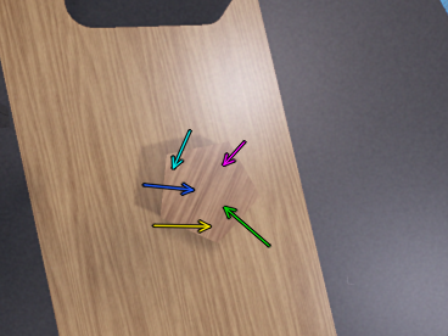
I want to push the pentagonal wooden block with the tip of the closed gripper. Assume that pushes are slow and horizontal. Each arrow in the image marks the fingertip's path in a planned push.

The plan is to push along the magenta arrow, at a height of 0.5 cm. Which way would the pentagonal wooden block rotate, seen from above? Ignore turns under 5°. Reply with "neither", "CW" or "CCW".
neither
